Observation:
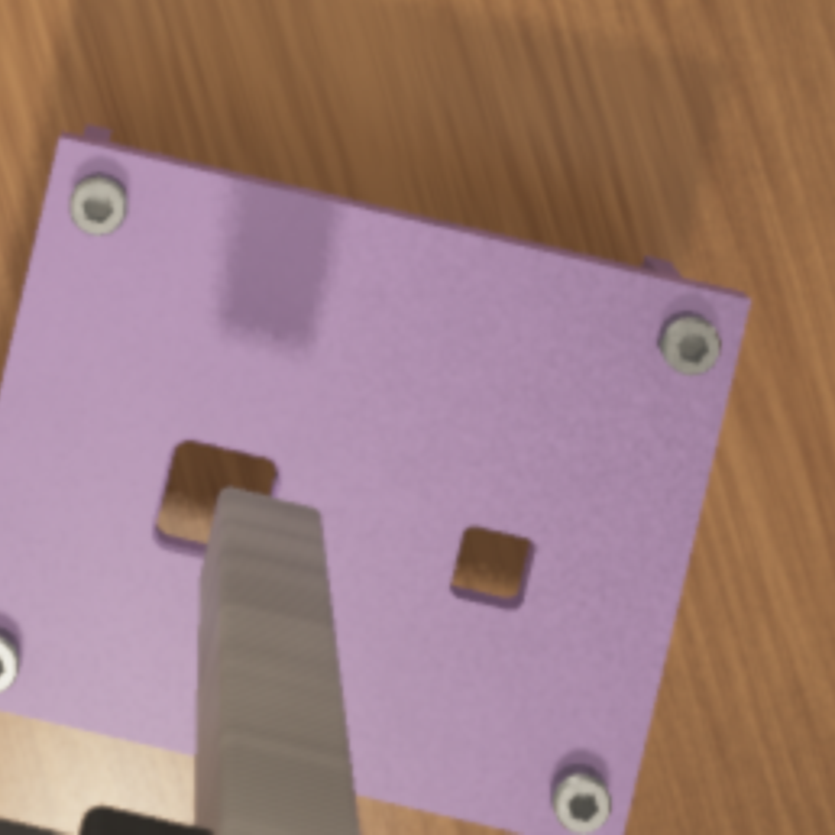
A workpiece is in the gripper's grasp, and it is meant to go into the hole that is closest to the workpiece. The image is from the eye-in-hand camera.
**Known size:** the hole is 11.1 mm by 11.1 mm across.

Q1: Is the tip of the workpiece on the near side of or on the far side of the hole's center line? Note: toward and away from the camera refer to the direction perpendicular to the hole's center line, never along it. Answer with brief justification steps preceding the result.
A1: Tip at (260, 547), hole at (216, 503)
Gap along the axis ≈ 14.9 mm
Pushed straight in, it lands at (255, 457)
Its miss has a component of 44.9 px to the near side
Scale that way ≈ 9.64 px/mm
Offset = 44.9 / 9.64 = 4.7 mm
Answer: Near side
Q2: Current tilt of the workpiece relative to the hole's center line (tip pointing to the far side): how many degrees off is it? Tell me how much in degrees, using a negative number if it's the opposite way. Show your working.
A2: Tip at (260, 547)
20 mm back along its center line: (267, 707)
If it were straight, that would be at (268, 707)
The difference has a component of 0.1 px to the near side
At about 12.8 px/mm, that's 0.1 / 12.8 = 0.0 mm
Its rear end leans asin(0.0 / 20) = 0° that way
Answer: 0
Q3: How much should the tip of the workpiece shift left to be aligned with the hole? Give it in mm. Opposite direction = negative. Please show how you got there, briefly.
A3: Tip at (260, 547), hole at (216, 503)
Gap along the axis ≈ 14.9 mm
Pushed straight in, it lands at (255, 457)
Its miss has a component of 40.0 px right
Scale that way ≈ 9.68 px/mm
Offset = 40.0 / 9.68 = 4.1 mm
Answer: 4.1
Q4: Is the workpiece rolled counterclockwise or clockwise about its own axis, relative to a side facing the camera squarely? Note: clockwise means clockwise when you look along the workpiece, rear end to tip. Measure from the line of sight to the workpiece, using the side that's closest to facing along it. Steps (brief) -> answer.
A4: Across its tip, its midline runs from (209, 535) to (311, 559)
Square to the camera, that would run from (207, 549) to (313, 545)
So it's rolled about 16° clockwise
Answer: Clockwise
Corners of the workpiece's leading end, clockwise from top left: (221, 484), (324, 508), (299, 610), (196, 586)
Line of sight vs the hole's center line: 31°
